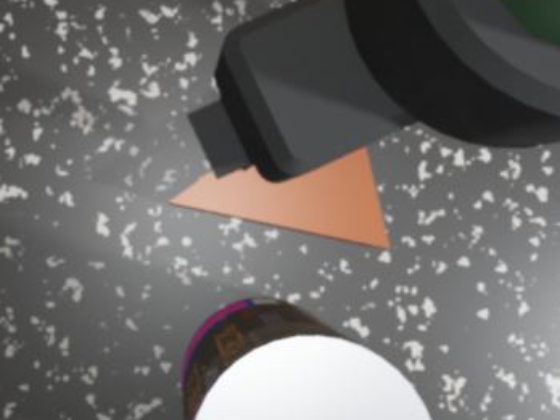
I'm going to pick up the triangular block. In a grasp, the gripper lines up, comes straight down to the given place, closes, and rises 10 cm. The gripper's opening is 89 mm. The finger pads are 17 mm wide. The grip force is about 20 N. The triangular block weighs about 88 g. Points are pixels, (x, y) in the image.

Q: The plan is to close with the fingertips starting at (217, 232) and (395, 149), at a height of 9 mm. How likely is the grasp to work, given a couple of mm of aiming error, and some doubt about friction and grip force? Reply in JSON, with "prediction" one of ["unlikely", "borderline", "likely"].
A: {"prediction": "borderline"}
